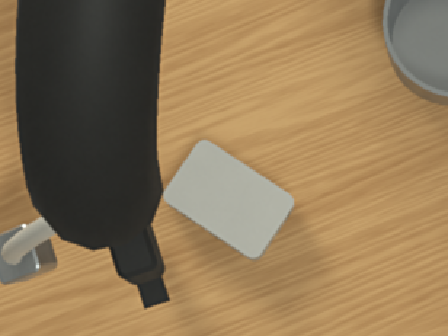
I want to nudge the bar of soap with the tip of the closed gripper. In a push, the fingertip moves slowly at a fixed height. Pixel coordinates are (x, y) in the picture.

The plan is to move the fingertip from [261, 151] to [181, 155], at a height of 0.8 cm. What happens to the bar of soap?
It slides, and turns counterclockwise by about 20° (seen from above).

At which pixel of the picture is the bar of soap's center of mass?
[229, 200]

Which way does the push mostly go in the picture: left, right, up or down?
left
